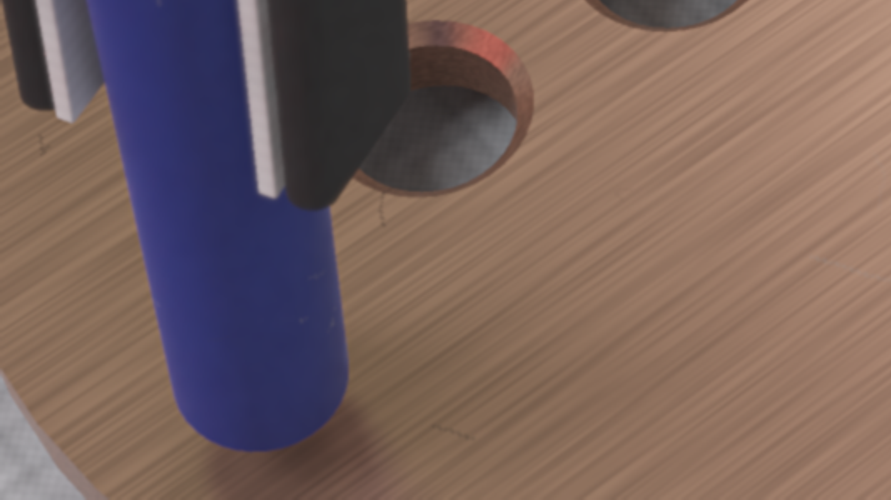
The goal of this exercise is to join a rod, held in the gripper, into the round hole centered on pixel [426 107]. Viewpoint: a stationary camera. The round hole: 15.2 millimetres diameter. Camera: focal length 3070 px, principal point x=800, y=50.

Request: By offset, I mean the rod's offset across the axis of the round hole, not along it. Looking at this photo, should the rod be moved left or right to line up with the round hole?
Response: It should be moved right.

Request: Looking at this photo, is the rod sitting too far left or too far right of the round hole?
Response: It's sitting too far left.

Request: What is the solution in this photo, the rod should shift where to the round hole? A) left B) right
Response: B

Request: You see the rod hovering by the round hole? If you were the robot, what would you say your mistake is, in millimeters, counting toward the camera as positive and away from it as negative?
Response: +25.3 mm

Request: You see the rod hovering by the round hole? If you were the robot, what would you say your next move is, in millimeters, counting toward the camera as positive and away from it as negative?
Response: -25.3 mm

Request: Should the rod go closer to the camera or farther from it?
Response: Farther

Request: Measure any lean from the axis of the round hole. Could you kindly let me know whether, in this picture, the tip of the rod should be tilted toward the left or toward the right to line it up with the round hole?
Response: The tip should be tilted toward the right.

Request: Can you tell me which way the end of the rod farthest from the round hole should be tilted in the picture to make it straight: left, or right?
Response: Left

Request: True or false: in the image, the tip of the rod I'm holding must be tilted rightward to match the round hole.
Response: True

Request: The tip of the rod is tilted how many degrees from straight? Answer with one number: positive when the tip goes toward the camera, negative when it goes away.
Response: -2°

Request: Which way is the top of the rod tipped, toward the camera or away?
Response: toward

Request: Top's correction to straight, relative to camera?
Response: 2° away from the camera.
